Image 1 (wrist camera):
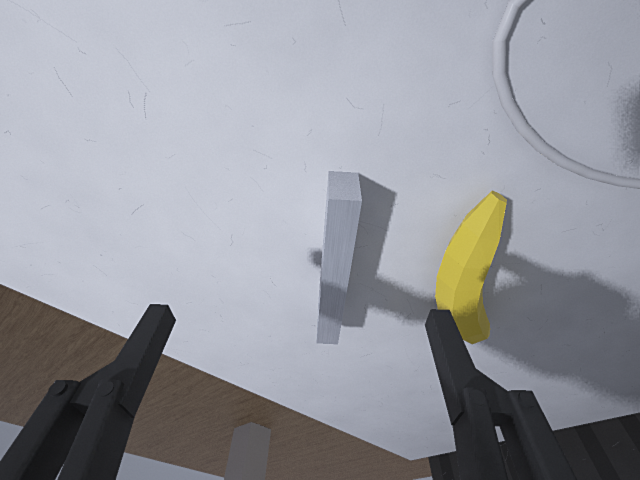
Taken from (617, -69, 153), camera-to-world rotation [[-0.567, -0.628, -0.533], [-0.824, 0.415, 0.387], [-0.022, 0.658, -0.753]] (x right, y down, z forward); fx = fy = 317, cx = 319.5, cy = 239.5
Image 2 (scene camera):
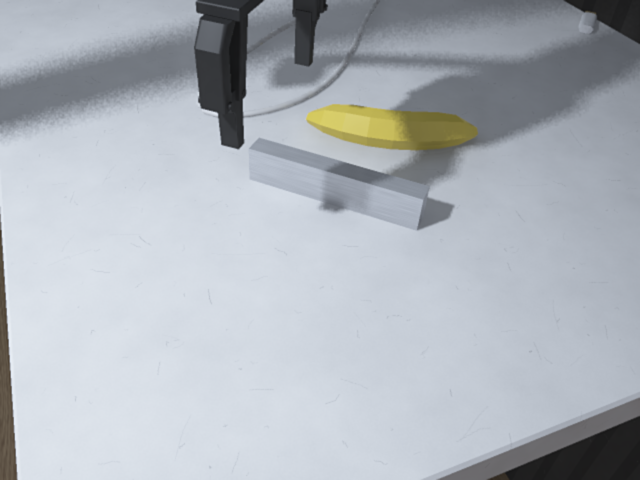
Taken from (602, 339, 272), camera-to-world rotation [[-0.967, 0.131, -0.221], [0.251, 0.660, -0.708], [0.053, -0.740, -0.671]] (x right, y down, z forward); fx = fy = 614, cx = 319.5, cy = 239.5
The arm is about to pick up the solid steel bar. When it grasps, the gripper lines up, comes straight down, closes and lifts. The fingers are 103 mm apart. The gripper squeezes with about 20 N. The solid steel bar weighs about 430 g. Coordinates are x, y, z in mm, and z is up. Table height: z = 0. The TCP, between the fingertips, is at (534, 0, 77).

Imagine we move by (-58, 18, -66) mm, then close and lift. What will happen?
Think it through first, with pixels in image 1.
Open fingertips: (261, 284) and (412, 286)
Their height above the table: 11 mm
Way in: clear.
The fingers overlap it by 16 mm from their tips.
Width at the pads: 15 mm
Once gripped, the pads press on it head-on.
Weight: about 430 g
Center of mass: (334, 271), 16 mm horizontally from the middle of where it's gripped
The pads can hold that.
Answer: It's held firmly, and lifts cleanly.

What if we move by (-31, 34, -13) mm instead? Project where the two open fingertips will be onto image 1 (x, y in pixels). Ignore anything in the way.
(189, 342) and (383, 346)

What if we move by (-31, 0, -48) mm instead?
(247, 271) and (428, 274)

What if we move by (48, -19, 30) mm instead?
(6, 289) and (454, 296)

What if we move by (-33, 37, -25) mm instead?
(194, 327) and (377, 330)

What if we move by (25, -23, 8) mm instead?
(144, 271) and (473, 276)

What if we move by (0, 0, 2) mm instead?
(171, 316) and (428, 321)

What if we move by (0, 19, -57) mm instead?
(188, 239) and (371, 242)

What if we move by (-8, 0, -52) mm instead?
(220, 241) and (410, 244)
